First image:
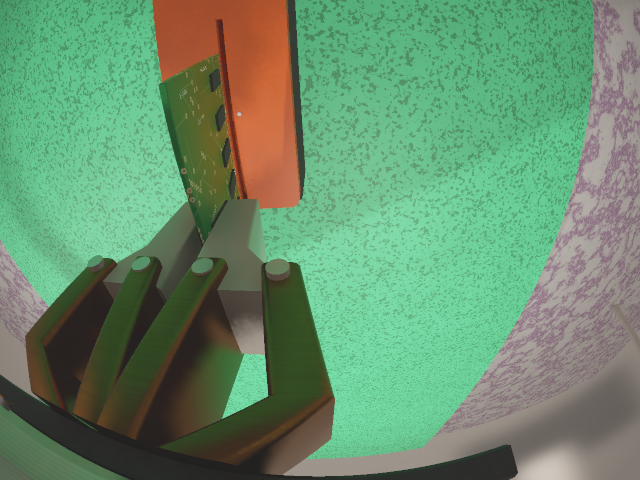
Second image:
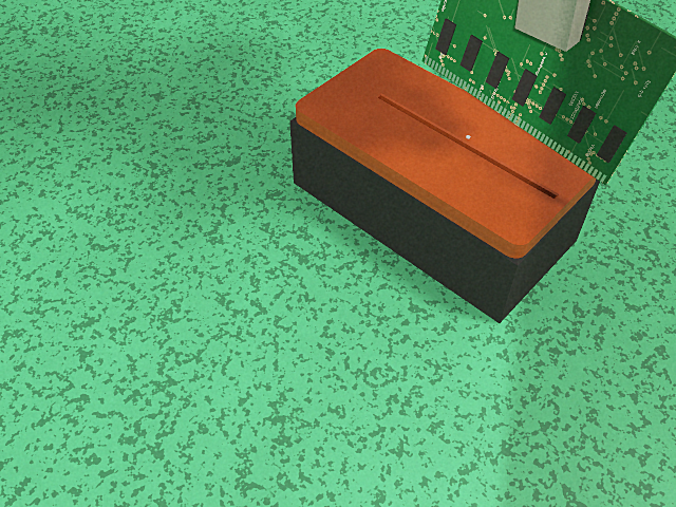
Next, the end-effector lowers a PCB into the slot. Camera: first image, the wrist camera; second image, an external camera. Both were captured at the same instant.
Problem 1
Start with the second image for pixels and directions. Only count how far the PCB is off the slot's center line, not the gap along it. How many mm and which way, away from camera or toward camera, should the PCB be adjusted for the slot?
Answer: 4.3 mm away from the camera.
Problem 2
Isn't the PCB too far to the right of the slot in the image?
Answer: Yes
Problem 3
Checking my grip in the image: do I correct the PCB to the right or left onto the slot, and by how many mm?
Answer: Left, 18.0 mm
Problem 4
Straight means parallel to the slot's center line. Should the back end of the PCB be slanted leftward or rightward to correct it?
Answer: It should be slanted leftward.
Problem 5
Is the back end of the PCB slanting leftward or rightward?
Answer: It slants rightward.
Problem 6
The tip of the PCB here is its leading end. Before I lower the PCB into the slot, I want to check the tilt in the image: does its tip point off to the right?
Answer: No
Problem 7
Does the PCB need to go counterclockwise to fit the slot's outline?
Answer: Yes
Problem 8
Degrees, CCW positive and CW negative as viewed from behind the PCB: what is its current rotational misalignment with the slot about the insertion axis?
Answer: -2°
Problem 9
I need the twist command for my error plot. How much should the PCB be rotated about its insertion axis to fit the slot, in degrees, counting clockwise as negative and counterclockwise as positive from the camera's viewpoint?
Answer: 2°
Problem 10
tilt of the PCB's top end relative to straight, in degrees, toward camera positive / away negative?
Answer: -6°
